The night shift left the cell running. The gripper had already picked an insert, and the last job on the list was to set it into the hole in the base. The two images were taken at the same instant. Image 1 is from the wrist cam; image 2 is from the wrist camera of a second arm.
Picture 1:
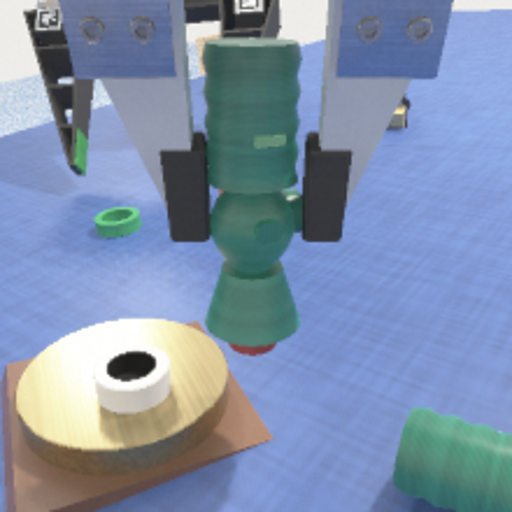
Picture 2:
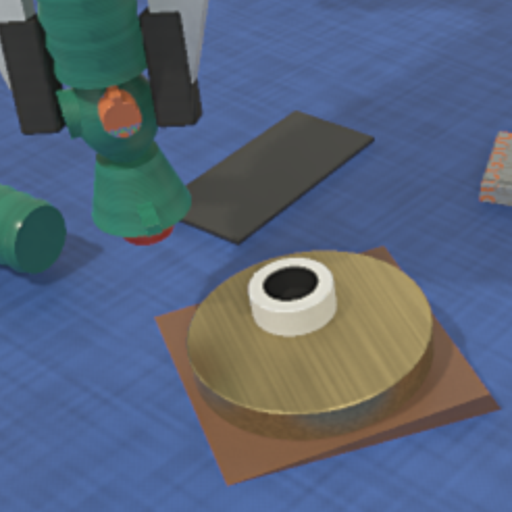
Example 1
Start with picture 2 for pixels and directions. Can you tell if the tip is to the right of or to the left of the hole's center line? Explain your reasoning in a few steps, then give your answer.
Tip at (148, 230), hole at (290, 283)
Gap along the axis ≈ 11.7 mm
Pushed straight in, it lands at (159, 271)
Its miss has a component of 125.5 px to the left
Scale that way ≈ 4.42 px/mm
Offset = 125.5 / 4.42 = 28.4 mm
So: left
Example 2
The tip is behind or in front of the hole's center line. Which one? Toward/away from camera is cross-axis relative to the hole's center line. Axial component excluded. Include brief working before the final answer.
Picture 2: tip at (148, 230), hole at (290, 283)
Picture 1: tip at (252, 341), hole at (131, 365)
Let g be the gap along the axis, d the offset away from picture 2's camera, and s the offset to the right in picture 2
s ≈ -28.4 mm
In picture 2 it looks 16.5 mm out along the axis: 0.79 g + 0.61 d + 0.04 s = 16.5
In picture 1 it looks 1.1 mm out along the axis: 0.81 g - 0.58 d + 0.01 s = 1.1
Solving: g = 11.6 mm, d = 13.9 mm
So: behind
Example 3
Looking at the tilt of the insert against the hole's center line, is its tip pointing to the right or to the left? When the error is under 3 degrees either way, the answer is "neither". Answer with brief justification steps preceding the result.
Tip at (148, 230)
50 mm back along its center line: (89, 15)
If it were straight, that would be at (89, 15)
The difference has a component of 0.0 px to the left
At about 5.3 px/mm, that's 0.0 / 5.3 = 0.0 mm
Its back end leans asin(0.0 / 50) = 0° that way
So: neither
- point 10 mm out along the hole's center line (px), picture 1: (127, 332)
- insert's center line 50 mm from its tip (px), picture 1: (252, 129)
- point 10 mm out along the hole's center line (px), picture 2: (284, 247)
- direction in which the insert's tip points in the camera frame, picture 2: [0.07, 0.69, 0.72]
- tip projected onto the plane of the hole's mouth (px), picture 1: (252, 381)
